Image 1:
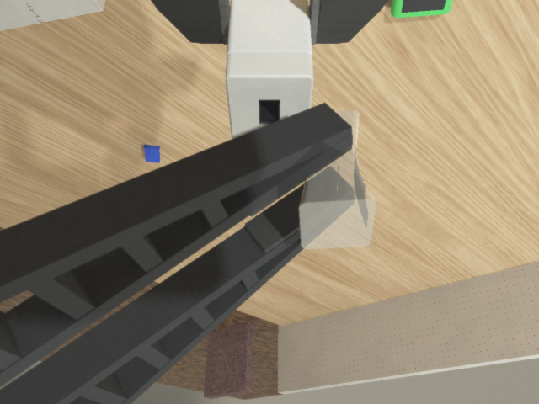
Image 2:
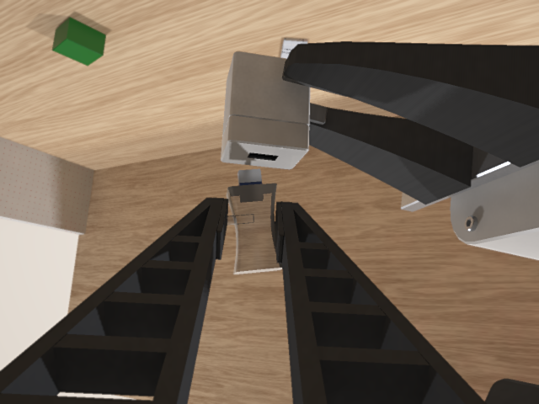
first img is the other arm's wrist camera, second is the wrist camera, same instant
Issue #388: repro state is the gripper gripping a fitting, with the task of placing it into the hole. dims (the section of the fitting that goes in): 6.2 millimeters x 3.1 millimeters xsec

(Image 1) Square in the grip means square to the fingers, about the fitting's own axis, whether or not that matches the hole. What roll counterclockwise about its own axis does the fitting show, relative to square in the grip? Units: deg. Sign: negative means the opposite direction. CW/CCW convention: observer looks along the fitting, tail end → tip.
-4.7
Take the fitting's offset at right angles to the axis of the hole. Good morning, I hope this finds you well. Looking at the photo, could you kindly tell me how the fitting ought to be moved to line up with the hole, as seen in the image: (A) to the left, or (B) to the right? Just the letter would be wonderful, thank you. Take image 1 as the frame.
A
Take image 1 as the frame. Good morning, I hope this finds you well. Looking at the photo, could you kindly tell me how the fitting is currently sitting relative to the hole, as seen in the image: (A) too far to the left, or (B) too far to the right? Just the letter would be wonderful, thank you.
B
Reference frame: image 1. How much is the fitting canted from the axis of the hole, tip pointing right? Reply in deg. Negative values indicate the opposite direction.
-0.9
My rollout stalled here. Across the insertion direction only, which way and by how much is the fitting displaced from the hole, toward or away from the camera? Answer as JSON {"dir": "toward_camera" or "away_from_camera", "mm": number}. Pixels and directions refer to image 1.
{"dir": "away_from_camera", "mm": 2.4}
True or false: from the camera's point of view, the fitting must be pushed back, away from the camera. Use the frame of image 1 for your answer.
False
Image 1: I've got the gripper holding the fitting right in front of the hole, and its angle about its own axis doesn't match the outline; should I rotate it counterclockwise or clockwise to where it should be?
Rotate it 4.8° clockwise.
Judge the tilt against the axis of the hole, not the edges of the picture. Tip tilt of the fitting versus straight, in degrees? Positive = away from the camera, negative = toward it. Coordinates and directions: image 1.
+8.8°
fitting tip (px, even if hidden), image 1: (324, 119)
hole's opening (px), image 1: (269, 112)
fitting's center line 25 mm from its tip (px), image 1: (335, 213)
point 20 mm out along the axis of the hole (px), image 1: (269, 194)
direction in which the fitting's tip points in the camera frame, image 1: [0.00, -0.76, 0.64]
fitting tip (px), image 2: (248, 170)
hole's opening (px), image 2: (262, 156)
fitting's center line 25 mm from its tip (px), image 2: (257, 260)
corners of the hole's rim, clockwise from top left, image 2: (250, 153), (277, 156), (274, 160), (248, 157)
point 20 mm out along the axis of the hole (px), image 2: (258, 233)
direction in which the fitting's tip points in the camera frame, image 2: [-0.10, -0.98, 0.19]
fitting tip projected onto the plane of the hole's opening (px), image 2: (249, 168)
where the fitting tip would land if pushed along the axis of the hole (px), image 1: (323, 117)
